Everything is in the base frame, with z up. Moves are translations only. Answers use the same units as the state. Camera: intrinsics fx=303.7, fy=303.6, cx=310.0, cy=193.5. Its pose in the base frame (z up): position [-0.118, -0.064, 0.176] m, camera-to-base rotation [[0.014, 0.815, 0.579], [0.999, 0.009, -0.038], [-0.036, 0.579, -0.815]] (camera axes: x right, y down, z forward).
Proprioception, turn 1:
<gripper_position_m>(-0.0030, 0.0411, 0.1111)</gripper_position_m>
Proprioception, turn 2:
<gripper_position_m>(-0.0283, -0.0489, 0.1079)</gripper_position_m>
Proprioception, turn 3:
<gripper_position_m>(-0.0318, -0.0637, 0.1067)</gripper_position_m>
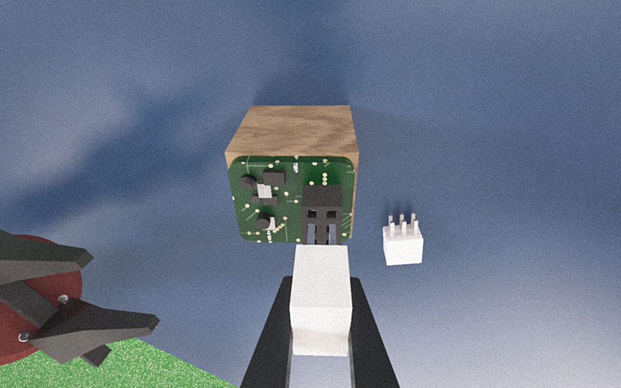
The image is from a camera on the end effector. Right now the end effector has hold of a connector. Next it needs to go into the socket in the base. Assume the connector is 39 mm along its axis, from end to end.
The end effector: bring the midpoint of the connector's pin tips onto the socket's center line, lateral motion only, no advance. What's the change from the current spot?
(0.0001, 0.0000, 0.0000)

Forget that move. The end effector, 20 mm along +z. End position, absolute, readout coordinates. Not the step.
(-0.0318, -0.0637, 0.1267)
